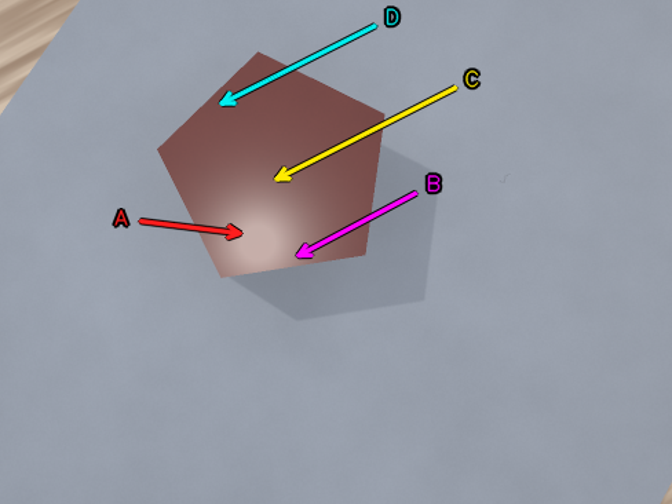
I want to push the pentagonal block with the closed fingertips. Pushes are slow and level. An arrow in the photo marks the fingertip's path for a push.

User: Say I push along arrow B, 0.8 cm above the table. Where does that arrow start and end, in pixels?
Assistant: From (415, 193) to (298, 255)

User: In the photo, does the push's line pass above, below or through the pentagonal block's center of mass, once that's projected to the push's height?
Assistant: Below it

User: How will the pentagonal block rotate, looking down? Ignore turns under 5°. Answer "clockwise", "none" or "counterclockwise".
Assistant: clockwise
